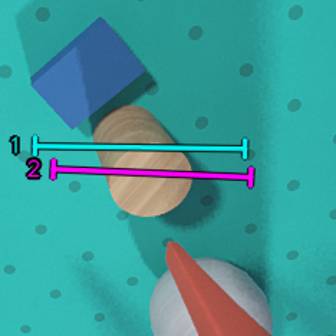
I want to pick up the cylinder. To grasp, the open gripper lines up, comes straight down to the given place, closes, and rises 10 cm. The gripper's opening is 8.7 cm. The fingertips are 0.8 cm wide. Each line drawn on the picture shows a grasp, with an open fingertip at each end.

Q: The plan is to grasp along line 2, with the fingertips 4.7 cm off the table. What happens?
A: It's held firmly, and lifts cleanly.
